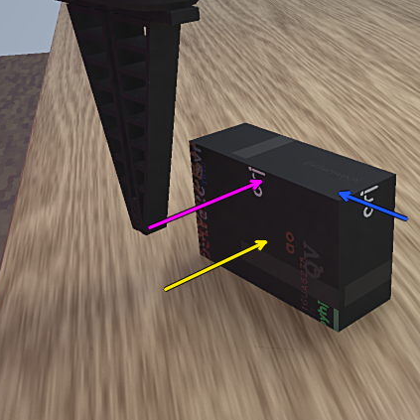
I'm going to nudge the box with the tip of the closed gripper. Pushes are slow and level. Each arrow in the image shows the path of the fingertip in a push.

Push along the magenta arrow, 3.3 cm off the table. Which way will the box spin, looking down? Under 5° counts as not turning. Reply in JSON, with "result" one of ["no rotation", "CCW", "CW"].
{"result": "CW"}
